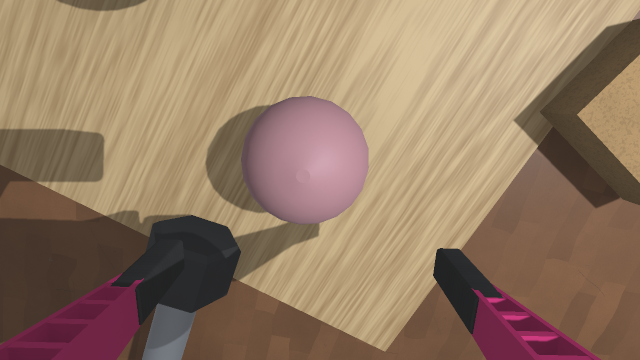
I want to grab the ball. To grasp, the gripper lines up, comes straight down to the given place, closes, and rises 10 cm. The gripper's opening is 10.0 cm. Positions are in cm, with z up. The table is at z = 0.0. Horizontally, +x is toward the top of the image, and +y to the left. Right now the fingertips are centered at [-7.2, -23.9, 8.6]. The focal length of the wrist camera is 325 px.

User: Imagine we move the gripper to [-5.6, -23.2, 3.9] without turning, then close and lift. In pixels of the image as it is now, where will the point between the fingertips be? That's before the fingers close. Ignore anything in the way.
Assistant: [298, 187]

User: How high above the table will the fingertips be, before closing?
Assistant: 3.9 cm

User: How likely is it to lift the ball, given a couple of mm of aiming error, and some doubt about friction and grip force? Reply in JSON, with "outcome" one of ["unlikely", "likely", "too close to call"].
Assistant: {"outcome": "likely"}

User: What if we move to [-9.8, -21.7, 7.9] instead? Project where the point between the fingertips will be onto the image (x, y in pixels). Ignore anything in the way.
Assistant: [262, 305]

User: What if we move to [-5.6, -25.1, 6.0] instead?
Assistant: [337, 200]
